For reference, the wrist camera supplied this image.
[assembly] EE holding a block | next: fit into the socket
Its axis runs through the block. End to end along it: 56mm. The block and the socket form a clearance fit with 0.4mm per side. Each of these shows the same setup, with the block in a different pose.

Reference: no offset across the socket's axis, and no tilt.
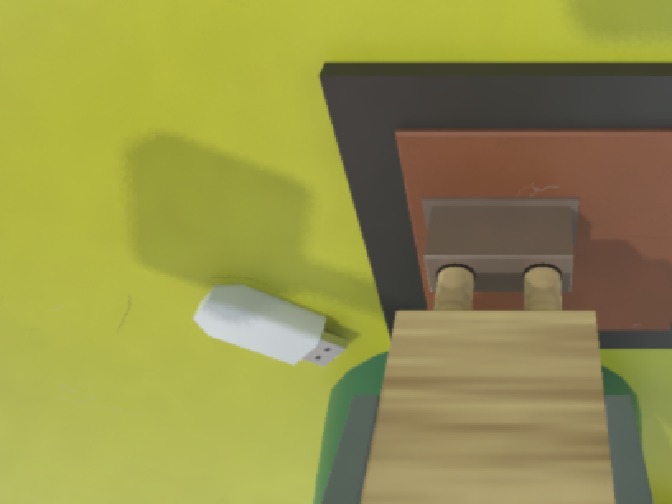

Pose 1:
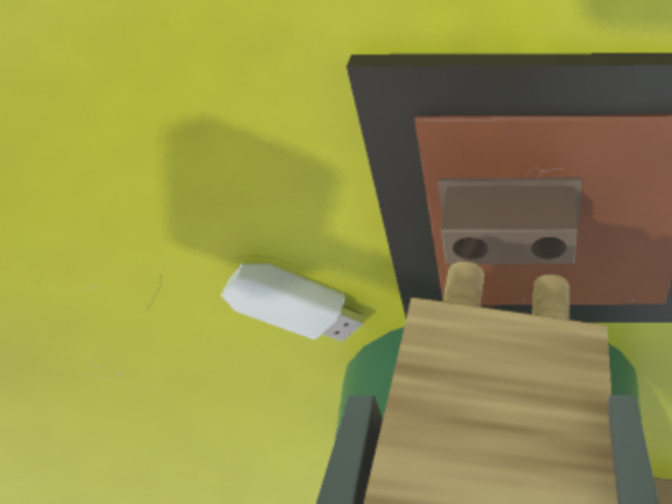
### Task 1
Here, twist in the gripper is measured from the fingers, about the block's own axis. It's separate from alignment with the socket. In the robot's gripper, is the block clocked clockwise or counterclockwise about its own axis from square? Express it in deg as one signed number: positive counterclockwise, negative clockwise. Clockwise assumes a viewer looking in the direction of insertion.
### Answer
-10
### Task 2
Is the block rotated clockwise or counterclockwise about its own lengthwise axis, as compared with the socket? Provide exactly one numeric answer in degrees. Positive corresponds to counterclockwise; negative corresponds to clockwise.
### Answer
-10
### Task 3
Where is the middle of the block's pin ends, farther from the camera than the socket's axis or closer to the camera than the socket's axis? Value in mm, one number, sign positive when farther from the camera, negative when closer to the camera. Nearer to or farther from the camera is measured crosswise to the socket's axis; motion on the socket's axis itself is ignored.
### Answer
-5
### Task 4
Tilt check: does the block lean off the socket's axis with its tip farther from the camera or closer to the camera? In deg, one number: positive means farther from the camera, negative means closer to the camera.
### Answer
1
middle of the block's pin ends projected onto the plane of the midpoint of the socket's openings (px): (509, 234)

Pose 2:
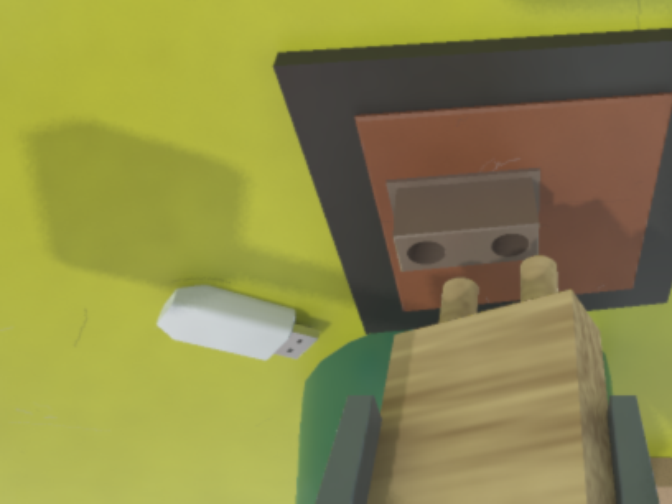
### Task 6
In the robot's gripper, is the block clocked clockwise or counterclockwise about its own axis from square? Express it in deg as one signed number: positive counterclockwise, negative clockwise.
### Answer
24
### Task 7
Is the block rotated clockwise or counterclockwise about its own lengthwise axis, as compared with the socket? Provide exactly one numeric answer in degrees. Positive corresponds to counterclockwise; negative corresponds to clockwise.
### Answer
24
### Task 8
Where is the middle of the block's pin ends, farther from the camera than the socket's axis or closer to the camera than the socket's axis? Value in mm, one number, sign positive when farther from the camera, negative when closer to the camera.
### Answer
1
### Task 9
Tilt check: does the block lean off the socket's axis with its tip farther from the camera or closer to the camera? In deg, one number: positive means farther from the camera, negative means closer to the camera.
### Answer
2
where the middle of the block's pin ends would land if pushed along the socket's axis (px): (496, 249)

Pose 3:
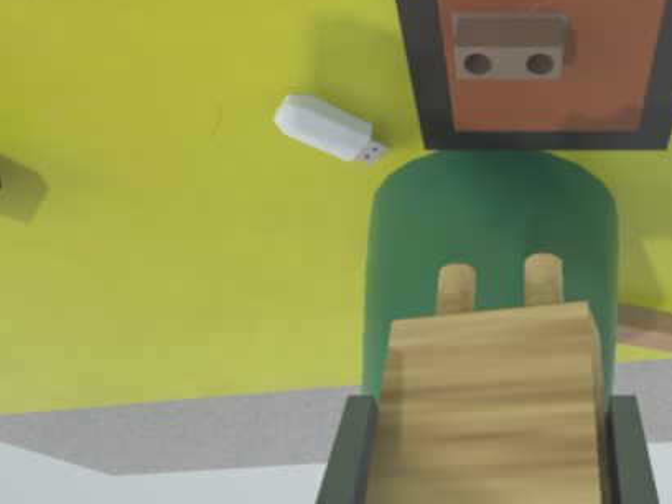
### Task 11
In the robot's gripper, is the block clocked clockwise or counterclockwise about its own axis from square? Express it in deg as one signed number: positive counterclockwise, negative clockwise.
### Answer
14
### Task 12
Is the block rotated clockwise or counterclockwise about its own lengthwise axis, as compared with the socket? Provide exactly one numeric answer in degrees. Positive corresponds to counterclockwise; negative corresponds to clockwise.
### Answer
14
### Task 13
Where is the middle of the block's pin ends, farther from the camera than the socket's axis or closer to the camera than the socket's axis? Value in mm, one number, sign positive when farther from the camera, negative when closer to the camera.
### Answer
-6
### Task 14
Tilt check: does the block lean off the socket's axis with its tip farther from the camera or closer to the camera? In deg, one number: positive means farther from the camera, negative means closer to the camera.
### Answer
0
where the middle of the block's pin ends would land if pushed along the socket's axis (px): (507, 50)

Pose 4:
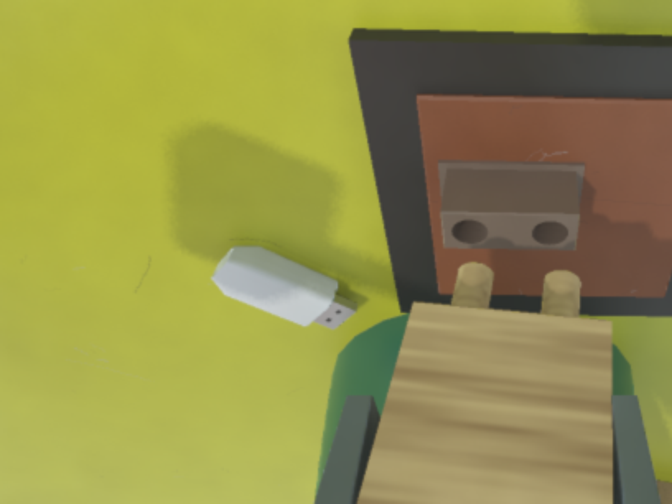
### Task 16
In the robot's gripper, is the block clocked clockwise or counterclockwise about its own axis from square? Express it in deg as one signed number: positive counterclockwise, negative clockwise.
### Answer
0
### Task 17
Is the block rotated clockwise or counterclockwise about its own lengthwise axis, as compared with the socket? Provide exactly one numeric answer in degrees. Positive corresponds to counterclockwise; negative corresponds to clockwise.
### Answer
1
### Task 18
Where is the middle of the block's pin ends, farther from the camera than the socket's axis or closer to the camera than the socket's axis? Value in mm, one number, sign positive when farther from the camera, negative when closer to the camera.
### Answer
-1
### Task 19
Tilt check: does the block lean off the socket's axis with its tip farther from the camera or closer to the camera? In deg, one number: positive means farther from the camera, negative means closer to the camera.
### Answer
-1
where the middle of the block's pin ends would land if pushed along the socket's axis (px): (519, 230)

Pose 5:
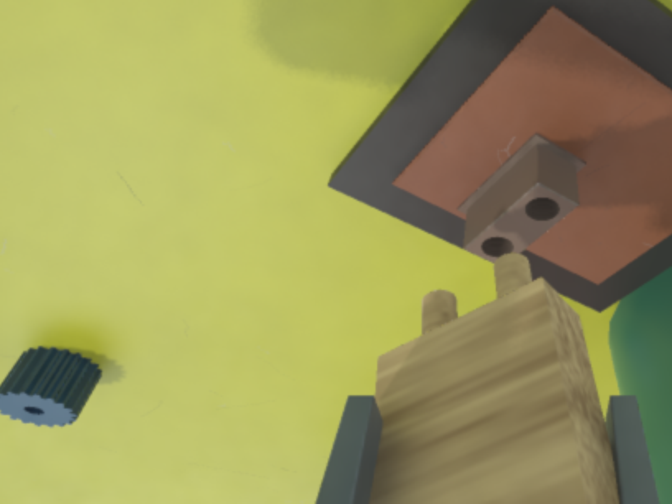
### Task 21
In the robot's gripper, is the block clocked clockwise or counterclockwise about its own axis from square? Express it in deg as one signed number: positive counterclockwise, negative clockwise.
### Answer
30
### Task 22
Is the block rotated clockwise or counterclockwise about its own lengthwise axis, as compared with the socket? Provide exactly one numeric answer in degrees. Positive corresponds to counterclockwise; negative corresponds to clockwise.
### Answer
-22
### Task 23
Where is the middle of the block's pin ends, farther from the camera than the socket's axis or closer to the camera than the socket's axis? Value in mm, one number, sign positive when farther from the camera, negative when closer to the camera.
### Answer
-7
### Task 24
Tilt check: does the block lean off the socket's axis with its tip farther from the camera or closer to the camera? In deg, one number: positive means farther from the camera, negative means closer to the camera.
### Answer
4
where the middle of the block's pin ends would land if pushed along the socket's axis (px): (480, 209)
